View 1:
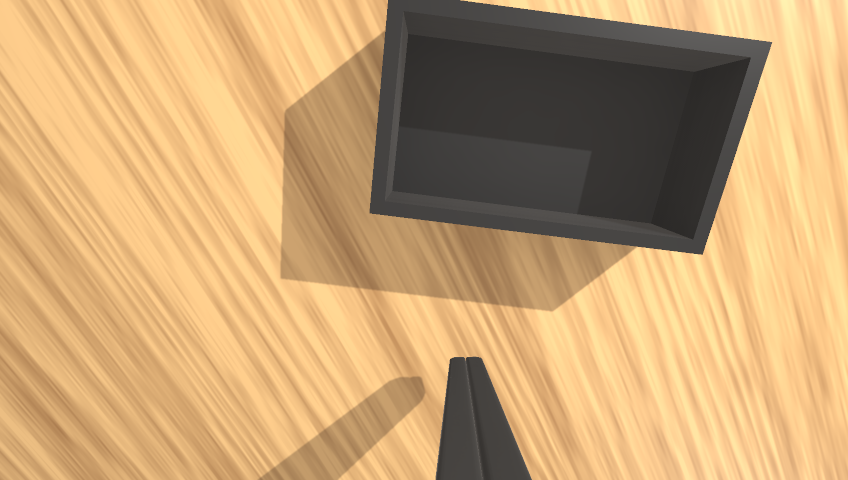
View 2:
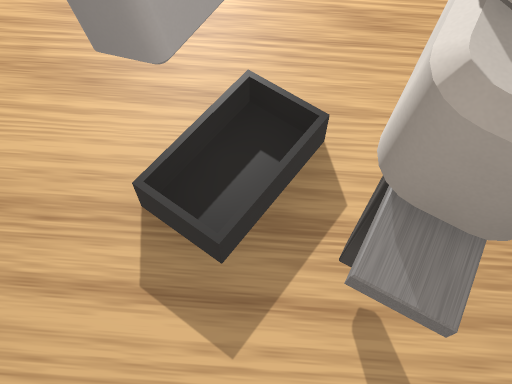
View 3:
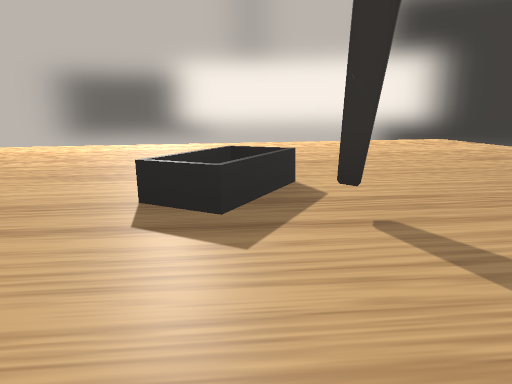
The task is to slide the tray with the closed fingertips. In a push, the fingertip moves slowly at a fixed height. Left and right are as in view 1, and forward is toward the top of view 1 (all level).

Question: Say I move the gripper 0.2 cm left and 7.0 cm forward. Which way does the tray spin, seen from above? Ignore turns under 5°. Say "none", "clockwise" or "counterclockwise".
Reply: clockwise

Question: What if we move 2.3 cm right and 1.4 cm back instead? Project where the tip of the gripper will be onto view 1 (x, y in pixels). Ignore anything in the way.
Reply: (527, 403)

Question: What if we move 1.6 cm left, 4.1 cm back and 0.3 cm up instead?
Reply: (420, 470)

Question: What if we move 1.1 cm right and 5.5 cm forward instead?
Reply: (504, 210)

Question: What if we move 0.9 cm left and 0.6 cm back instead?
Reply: (440, 382)
